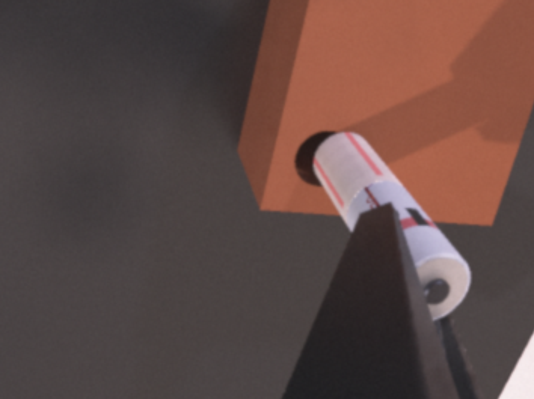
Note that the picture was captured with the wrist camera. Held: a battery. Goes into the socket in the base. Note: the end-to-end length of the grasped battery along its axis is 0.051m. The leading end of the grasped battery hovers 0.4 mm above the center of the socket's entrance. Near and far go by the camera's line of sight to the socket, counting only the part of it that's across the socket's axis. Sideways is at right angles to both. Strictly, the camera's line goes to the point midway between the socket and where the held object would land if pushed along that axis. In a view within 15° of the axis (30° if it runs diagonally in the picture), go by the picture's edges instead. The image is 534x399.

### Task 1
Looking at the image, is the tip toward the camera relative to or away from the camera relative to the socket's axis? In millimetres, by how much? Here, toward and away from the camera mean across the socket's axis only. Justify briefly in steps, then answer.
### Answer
Tip at [341, 158], socket at [324, 158]
Gap along the axis ≈ 0.4 mm
Pushed straight in, it lands at [341, 158]
Its miss has a component of 8.9 px away from the camera
Scale that way ≈ 3.57 px/mm
Offset = 8.9 / 3.57 = 2.5 mm
So: away, 2.5 mm

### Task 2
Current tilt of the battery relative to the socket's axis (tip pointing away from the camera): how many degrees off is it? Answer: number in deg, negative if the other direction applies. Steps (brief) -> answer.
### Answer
If it were straight, the battery would be seen about 32° from end-on
It's seen about 34° from end-on
Its tail end leans 34 - 32 = 2° away from the camera, so its tip points toward the camera
So: -2
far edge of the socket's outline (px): [339, 180]
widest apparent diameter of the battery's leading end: 59 px
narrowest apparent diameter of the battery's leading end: 49 px
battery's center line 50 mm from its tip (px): [434, 289]
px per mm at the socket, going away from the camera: 3.6
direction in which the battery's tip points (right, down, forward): [-0.32, -0.36, 0.88]
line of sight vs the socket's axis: 31 degrees
